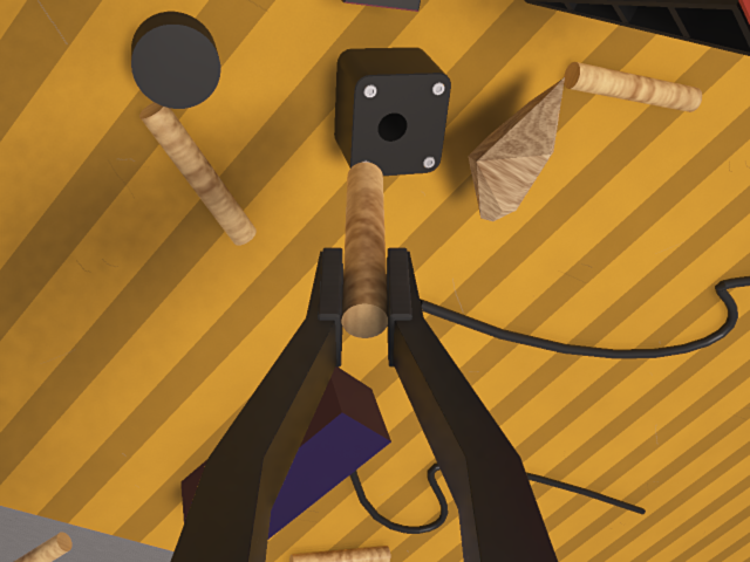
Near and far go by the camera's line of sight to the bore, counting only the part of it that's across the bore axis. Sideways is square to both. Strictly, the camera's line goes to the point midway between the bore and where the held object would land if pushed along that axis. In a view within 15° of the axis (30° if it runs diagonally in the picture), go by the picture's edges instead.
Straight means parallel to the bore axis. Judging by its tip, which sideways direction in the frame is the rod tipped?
Right
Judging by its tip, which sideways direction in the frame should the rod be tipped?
Left
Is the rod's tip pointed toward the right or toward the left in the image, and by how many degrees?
Toward the right, 13.8°
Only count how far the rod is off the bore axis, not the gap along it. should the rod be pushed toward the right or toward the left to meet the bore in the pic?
toward the right
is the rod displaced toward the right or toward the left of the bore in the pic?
toward the left
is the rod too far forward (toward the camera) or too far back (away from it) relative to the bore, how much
too far forward, 16.6 mm
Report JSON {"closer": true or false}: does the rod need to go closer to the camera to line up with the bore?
{"closer": false}
